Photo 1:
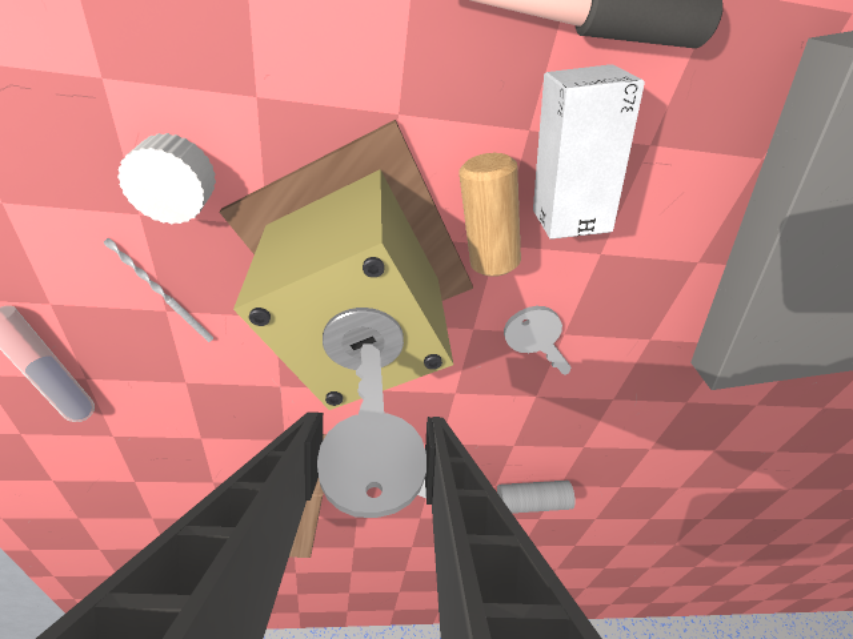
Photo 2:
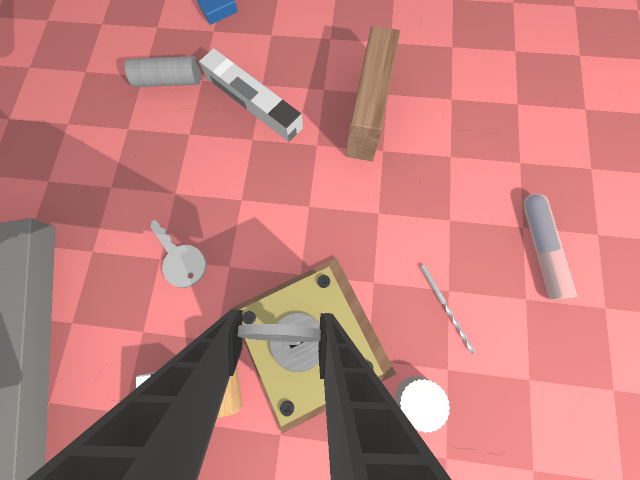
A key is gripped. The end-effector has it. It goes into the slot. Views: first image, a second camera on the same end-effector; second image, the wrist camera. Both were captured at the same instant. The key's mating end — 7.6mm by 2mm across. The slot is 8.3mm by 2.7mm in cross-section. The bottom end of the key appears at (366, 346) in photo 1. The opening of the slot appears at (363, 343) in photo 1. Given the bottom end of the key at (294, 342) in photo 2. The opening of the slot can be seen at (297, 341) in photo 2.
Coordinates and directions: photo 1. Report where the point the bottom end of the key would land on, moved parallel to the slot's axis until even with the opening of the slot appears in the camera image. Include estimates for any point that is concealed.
(367, 342)

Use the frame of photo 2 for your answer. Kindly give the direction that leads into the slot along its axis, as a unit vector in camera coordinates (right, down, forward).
[0.03, 0.26, 0.97]

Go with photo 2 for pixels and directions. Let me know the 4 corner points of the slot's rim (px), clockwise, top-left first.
(288, 343), (304, 334), (307, 340), (290, 348)

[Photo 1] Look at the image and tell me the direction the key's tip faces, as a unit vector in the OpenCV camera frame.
[-0.11, -0.71, 0.69]

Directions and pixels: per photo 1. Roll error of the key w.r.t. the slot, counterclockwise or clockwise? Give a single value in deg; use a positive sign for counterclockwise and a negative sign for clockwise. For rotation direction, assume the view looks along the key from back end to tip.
-28

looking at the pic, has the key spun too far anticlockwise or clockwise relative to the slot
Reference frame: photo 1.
clockwise

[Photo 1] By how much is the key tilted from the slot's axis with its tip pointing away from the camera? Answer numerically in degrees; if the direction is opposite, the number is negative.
-5

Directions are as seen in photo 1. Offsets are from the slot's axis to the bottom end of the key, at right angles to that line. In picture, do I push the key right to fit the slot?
No

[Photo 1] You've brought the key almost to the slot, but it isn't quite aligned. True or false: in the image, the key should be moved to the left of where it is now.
True

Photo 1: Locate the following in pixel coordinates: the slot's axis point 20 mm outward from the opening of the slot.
(361, 391)

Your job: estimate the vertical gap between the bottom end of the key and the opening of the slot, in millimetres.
1.7 mm

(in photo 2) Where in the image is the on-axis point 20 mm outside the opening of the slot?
(294, 342)

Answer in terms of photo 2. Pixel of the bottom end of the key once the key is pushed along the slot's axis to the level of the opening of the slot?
(295, 342)

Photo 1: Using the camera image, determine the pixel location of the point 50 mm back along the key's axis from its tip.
(374, 503)

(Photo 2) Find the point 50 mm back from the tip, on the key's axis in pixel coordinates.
(274, 330)

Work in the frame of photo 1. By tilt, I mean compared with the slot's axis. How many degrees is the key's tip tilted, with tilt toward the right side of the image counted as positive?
-3°

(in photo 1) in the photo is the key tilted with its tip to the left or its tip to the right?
left
